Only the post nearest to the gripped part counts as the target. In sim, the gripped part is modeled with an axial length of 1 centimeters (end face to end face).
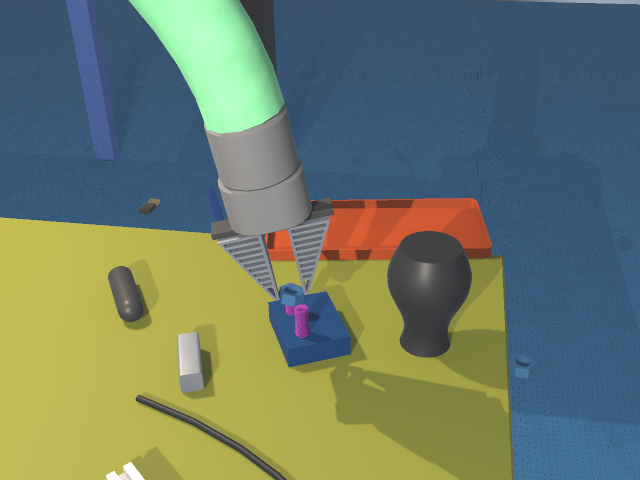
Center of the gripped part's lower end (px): (290, 300)
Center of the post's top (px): (301, 307)
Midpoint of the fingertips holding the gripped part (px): (291, 294)
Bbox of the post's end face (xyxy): [294, 304, 307, 311]
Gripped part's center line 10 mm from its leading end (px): (292, 290)
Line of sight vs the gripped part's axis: 59°
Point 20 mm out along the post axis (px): (300, 288)
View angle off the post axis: 53°
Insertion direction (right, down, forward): [0.02, 0.85, 0.52]
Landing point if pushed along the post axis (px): (291, 312)
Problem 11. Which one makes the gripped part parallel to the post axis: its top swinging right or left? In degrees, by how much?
10° left
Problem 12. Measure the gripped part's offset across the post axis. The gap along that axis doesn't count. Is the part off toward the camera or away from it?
toward
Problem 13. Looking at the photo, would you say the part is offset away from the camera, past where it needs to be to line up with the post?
No
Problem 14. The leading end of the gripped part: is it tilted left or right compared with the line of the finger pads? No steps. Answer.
Left
